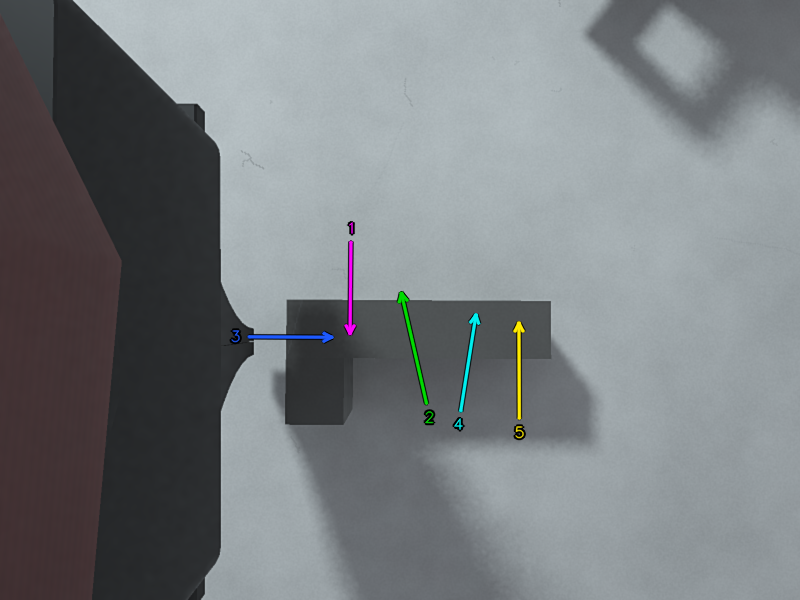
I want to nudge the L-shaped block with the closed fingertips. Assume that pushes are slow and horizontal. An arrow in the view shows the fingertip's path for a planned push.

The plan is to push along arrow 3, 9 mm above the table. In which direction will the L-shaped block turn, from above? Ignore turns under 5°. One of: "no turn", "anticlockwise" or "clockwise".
no turn
